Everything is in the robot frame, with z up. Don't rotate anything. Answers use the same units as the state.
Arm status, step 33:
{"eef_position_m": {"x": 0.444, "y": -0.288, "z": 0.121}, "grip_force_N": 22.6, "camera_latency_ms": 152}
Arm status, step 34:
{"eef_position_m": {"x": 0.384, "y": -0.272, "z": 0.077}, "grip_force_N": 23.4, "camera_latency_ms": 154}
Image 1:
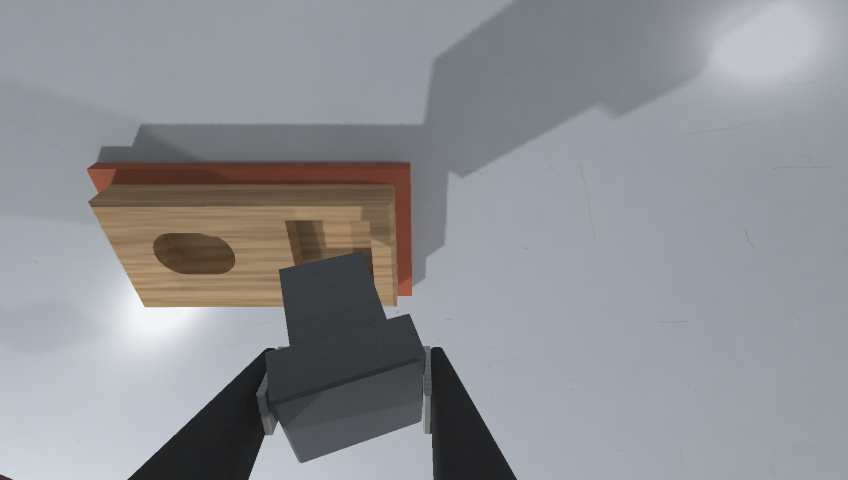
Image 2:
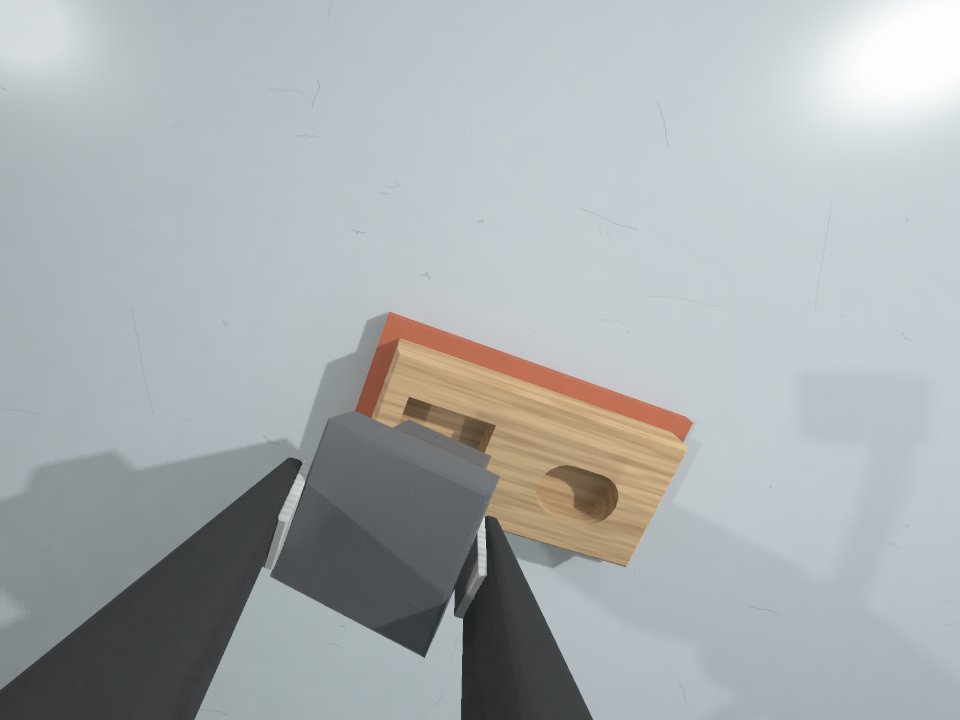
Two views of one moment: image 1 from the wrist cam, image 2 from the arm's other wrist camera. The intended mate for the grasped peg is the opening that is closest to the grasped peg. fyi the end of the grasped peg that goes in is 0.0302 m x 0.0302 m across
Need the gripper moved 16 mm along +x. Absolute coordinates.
{"x": 0.400, "y": -0.272, "z": 0.077}
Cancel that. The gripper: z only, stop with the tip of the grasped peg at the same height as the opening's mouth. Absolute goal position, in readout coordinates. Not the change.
{"x": 0.384, "y": -0.272, "z": 0.056}
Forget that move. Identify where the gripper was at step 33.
{"x": 0.444, "y": -0.288, "z": 0.121}
